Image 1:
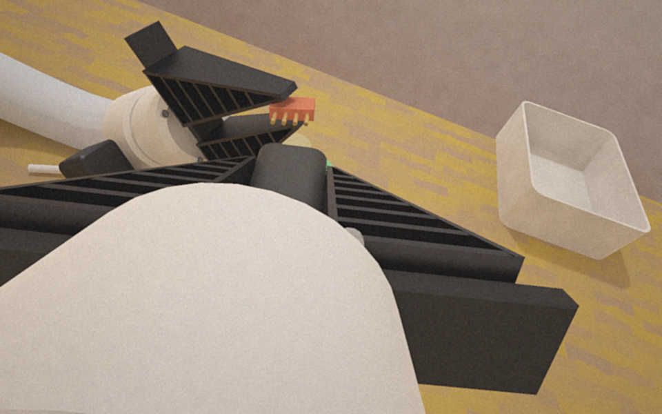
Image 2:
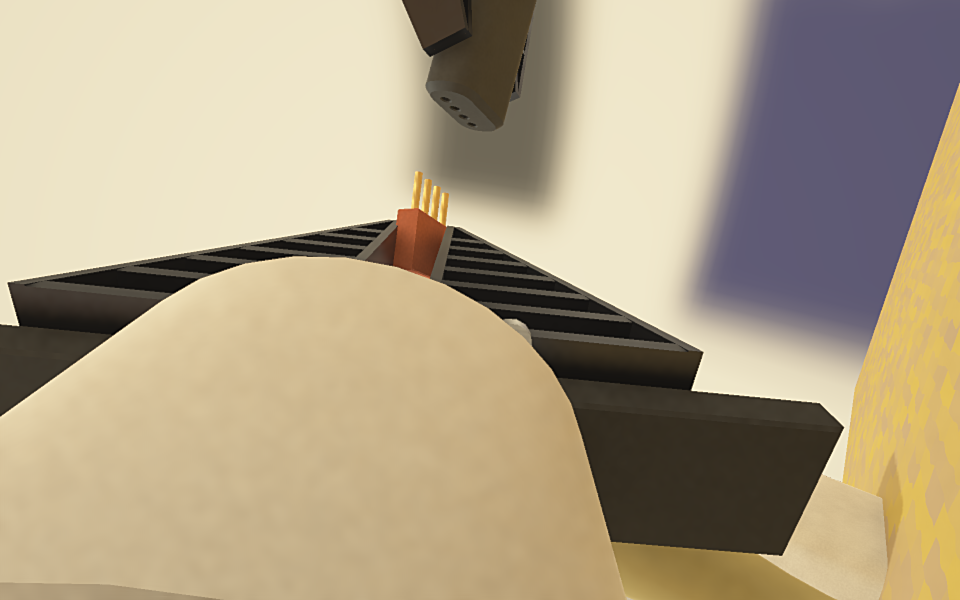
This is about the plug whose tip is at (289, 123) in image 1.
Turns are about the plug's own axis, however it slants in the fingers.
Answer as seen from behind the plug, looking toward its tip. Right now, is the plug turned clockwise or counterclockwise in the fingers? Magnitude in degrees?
27° counterclockwise
